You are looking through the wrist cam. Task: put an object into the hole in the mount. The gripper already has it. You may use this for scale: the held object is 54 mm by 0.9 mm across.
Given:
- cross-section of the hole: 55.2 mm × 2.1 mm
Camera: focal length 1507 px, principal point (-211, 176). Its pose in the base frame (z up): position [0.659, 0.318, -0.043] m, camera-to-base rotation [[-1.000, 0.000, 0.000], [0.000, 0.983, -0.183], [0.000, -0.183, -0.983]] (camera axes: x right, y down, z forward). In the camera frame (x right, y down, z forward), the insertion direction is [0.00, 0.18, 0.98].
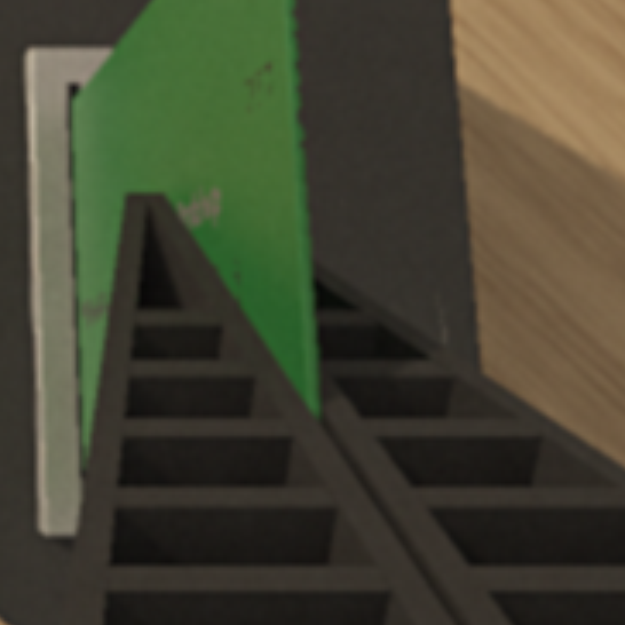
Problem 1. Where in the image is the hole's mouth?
(80, 283)
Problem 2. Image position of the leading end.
(81, 303)
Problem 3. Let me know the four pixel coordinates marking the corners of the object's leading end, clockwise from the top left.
(71, 112), (78, 112), (92, 504), (85, 504)
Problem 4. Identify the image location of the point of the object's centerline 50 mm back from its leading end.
(178, 253)
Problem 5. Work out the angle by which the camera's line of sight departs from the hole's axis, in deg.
13 degrees
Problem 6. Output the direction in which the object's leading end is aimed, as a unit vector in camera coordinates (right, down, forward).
[0.00, 0.18, 0.98]
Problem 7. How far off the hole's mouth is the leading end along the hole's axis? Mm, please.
Hard to tell when looking along the axis: probably 0 to 7 mm. A look from the side would settle it.
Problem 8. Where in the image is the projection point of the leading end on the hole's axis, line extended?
(84, 281)
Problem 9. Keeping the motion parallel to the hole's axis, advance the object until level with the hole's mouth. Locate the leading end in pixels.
(78, 305)
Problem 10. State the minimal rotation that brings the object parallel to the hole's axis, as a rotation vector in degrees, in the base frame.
[0, 0, 0]
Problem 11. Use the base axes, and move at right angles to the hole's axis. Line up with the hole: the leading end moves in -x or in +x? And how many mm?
-x, 0.5 mm
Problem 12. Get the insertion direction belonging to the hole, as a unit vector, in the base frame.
[0.00, 0.00, -1.00]
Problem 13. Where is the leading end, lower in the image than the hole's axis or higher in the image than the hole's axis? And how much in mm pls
Lower, 2.9 mm
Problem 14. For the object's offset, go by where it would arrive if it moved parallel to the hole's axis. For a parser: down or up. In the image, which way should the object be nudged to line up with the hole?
up
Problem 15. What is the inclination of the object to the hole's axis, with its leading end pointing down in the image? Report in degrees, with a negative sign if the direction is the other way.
0
